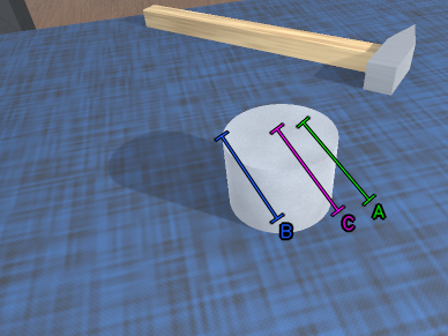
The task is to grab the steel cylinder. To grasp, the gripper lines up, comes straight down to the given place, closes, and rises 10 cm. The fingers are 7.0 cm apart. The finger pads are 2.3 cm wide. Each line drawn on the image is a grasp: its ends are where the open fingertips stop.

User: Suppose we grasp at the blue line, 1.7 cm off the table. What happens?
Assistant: It's held firmly, and lifts cleanly.
